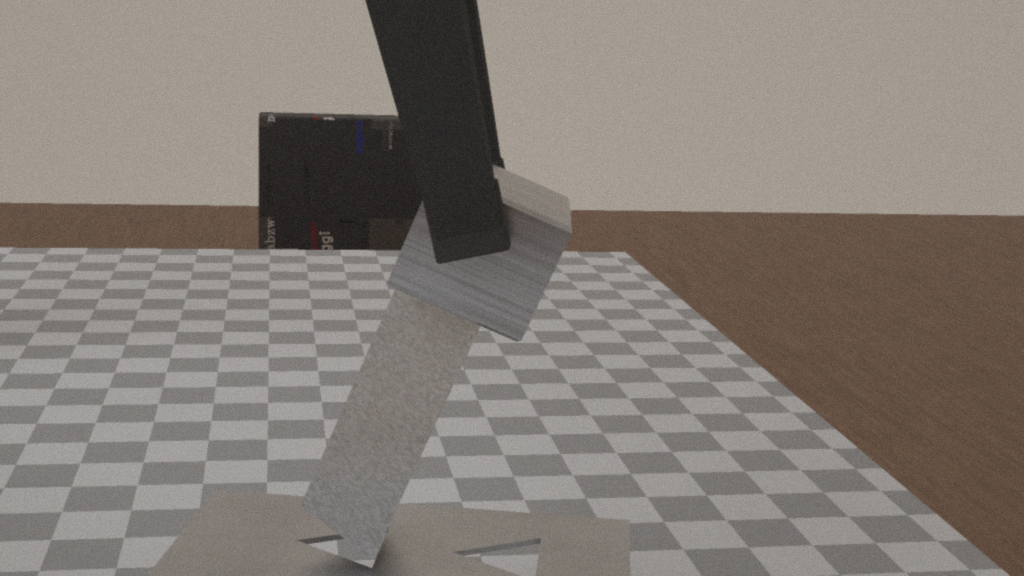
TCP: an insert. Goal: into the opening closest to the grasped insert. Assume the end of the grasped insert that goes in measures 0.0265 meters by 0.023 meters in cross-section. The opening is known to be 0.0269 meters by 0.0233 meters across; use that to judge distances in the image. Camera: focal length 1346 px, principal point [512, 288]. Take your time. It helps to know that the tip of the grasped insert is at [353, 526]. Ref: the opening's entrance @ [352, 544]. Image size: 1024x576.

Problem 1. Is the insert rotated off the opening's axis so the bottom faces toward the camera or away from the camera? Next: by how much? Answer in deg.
away, 6°
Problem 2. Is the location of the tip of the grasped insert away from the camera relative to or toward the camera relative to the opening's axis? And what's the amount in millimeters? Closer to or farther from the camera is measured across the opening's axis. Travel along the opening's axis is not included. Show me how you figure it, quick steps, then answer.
Bottom at [353, 526], opening at [352, 544]
Gap along the axis ≈ 5.2 mm
Pushed straight in, it lands at [352, 544]
Its miss has a component of 0.0 px away from the camera
Scale that way ≈ 1.54 px/mm
Offset = 0.0 / 1.54 = 0.0 mm
Answer: 0.0 mm
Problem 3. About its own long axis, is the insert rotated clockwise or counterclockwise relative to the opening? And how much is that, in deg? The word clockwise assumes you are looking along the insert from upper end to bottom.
counterclockwise, 4°
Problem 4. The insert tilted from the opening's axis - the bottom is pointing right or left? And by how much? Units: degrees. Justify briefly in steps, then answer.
Bottom at [353, 526]
50 mm back along its center line: [424, 367]
If it were straight, that would be at [356, 349]
The difference has a component of 68.6 px right
At about 3.84 px/mm, that's 68.6 / 3.84 = 17.9 mm
Its upper end leans asin(17.9 / 50) = 21° that way, so its bottom points left
Answer: left, 21°
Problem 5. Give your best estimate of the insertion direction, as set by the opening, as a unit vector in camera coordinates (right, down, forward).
[-0.04, 0.97, 0.23]
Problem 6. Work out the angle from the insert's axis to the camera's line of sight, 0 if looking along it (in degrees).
63°
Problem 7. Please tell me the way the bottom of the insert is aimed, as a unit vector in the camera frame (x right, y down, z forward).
[-0.41, 0.88, 0.26]
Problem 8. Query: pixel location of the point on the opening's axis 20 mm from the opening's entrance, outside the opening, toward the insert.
[353, 475]
